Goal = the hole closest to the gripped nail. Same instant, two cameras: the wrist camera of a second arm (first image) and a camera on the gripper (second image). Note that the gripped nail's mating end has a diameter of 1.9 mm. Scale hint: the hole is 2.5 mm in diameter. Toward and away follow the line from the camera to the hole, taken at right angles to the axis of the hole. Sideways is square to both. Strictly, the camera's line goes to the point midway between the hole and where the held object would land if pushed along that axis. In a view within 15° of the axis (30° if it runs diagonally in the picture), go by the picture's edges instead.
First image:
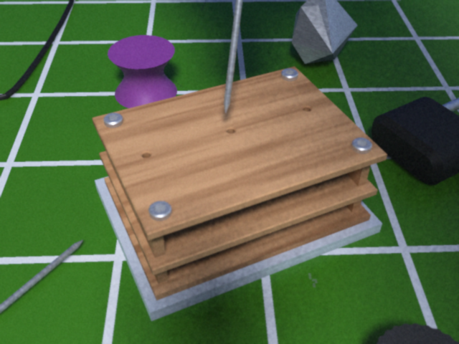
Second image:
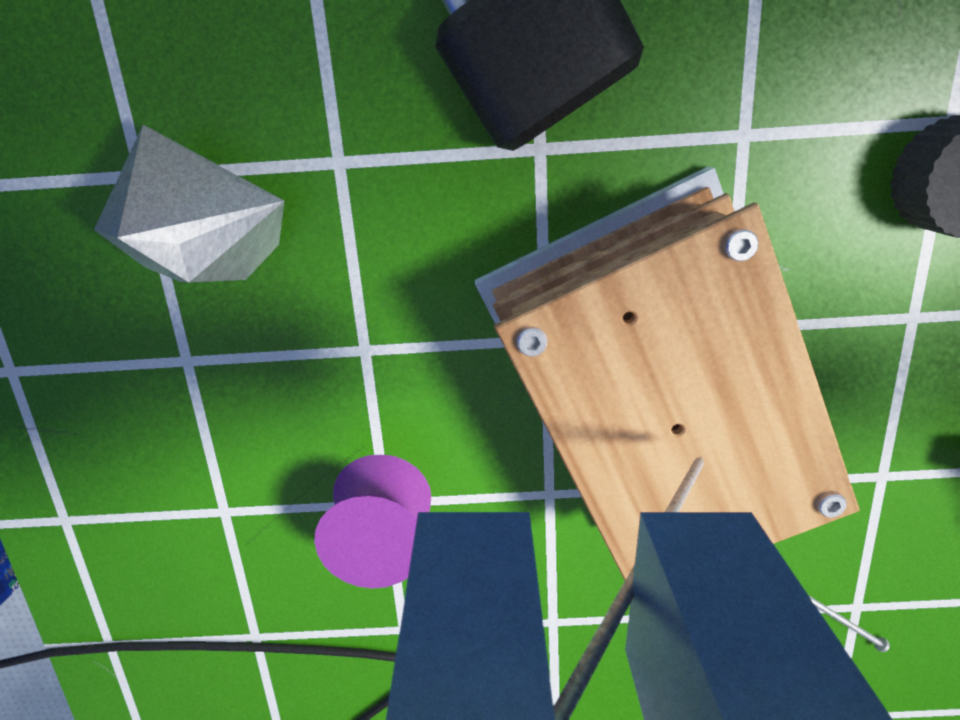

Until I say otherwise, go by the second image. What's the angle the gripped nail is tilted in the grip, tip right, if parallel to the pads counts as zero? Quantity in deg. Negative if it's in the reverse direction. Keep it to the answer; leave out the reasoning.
29

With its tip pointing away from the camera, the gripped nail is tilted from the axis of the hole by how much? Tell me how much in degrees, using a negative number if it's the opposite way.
23

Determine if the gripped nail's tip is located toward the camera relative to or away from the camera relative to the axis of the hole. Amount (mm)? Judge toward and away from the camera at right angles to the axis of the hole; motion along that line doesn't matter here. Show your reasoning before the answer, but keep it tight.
The second image: tip at [701, 457], hole at [677, 430]
The first image: tip at [225, 113], hole at [230, 130]
Let g be the gap along the axis, d the offset away from the second image's camera, and s the offset to the right in the second image
s ≈ 1.2 mm
In the second image it looks 6.7 mm out along the axis: 0.53 g + 0.85 d - 0.01 s = 6.7
In the first image it looks 5.0 mm out along the axis: 0.79 g - 0.34 d - 0.51 s = 5.0
Solving: g = 8.3 mm, d = 2.7 mm
Answer: 2.7 mm away

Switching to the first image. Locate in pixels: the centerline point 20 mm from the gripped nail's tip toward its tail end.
[234, 43]

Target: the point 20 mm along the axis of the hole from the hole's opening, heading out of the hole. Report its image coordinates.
[231, 74]

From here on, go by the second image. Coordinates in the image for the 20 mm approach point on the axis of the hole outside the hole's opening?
[710, 482]

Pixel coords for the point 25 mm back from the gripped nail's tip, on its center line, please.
[672, 510]

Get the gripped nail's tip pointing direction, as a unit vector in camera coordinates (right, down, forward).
[0.49, -0.22, 0.85]

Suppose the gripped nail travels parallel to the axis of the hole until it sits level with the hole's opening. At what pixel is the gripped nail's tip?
[688, 437]

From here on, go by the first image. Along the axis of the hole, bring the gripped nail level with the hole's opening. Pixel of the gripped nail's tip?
[225, 135]

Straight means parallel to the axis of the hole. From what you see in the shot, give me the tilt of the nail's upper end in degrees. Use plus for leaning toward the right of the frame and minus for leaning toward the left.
6°

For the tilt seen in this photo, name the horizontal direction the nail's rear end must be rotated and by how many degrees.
Left, 6°
